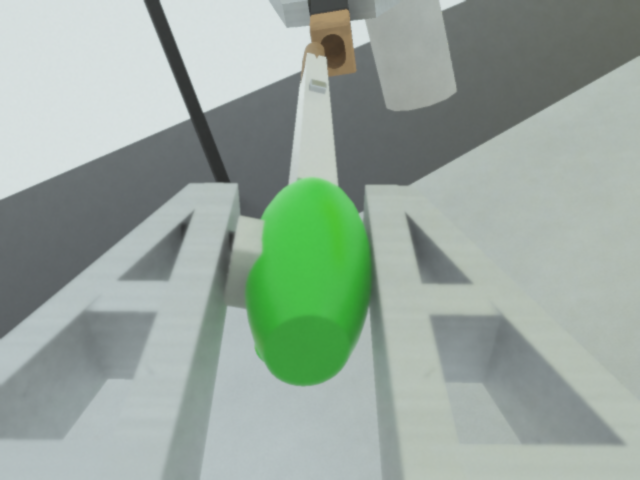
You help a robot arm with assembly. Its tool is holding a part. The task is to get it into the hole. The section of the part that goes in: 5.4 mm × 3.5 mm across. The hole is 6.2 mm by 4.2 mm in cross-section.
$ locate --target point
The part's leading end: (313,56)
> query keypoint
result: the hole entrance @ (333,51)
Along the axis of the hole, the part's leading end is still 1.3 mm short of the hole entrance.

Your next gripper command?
Roll the part 23° counterclockwise, as seen from its tail end. Shift the part 3.5 mm right. Then slide it straight in.
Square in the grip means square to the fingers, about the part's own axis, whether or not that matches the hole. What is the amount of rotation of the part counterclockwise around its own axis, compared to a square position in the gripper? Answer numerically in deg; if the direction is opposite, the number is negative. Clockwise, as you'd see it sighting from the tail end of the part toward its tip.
-13
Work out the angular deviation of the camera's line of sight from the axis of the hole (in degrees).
20°
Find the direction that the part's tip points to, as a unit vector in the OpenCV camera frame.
[0.00, -0.59, 0.81]
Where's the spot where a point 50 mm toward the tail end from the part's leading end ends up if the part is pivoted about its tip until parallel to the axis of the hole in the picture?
(307,227)
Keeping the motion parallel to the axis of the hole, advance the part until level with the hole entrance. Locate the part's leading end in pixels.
(313,54)
